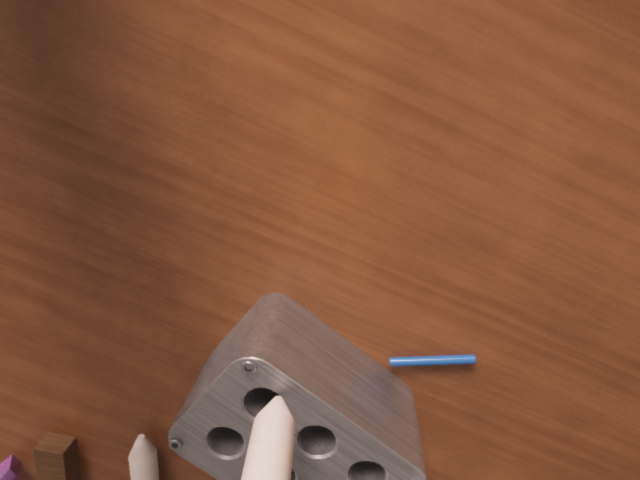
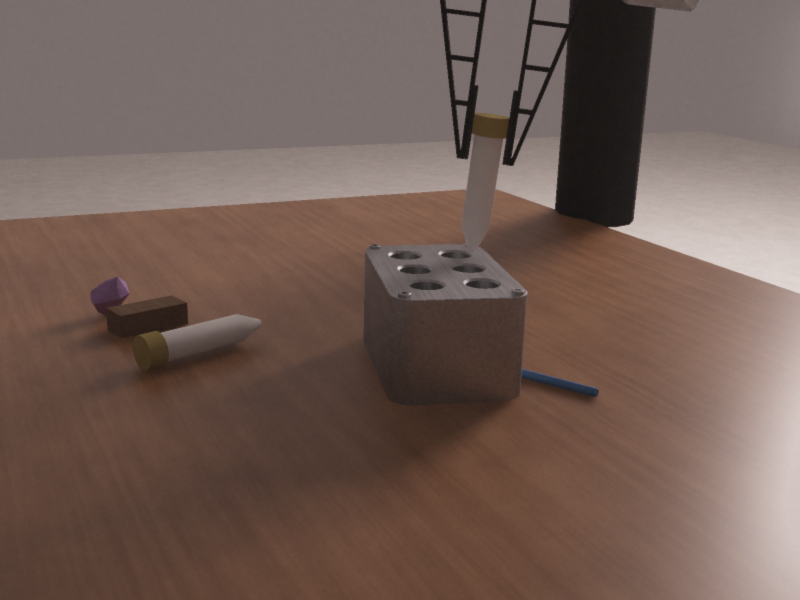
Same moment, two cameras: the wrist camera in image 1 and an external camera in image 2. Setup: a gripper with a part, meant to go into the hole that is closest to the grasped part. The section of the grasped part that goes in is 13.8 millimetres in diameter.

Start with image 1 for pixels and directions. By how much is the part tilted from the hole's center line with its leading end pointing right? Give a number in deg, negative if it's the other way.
-4
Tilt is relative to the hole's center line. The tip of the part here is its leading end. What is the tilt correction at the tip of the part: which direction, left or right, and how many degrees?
Right, 4°
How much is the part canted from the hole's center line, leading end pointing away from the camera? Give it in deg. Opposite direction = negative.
4
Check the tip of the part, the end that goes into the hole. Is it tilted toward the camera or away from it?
Away from it
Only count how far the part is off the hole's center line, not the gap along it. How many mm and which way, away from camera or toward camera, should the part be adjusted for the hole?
6.2 mm away from the camera.
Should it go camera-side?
No.
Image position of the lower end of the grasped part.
x=278, y=399
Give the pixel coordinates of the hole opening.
x=262, y=406
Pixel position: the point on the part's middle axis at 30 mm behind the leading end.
x=267, y=469
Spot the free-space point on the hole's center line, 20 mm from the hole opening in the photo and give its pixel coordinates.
x=249, y=451
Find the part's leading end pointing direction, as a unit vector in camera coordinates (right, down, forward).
[0.00, -0.32, 0.95]
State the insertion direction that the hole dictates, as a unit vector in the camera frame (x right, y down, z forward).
[0.08, -0.37, 0.93]
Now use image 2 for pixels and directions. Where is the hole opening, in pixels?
x=455, y=254
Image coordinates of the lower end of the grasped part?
x=471, y=251
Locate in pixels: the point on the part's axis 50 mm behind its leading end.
x=486, y=150
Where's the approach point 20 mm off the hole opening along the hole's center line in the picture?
x=457, y=214
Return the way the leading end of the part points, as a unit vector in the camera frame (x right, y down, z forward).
[-0.12, 0.94, 0.31]
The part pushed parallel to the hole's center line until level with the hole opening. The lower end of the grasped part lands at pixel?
x=471, y=254
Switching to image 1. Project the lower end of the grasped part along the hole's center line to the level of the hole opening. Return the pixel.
x=279, y=396
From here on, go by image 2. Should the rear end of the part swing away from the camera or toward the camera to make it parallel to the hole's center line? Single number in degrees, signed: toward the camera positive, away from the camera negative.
0
